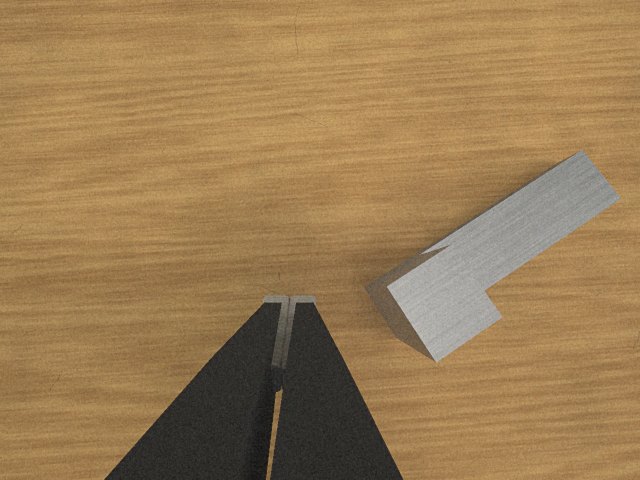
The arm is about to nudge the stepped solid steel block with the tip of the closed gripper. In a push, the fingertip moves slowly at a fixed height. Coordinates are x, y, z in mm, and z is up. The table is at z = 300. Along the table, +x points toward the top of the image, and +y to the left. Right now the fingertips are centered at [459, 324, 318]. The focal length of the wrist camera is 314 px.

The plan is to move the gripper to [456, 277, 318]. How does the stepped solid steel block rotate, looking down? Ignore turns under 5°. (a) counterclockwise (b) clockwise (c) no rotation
a

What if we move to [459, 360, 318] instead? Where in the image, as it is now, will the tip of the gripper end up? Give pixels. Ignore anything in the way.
[195, 306]

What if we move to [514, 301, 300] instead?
[344, 183]
